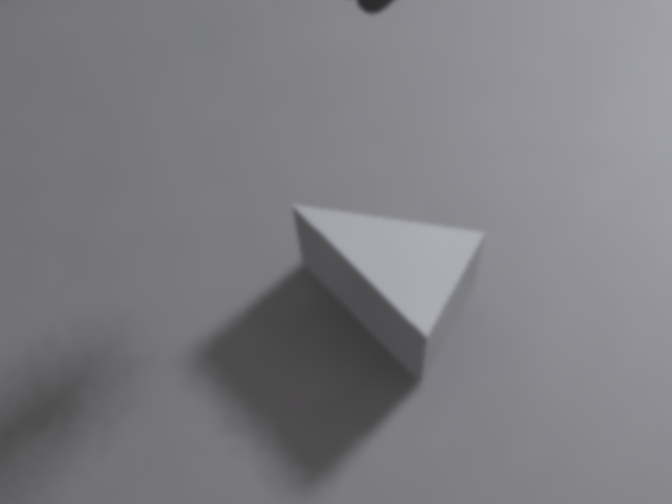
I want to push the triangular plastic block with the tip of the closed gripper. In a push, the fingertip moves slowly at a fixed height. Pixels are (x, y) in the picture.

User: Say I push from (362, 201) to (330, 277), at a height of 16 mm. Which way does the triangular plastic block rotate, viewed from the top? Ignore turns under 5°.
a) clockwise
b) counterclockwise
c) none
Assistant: b
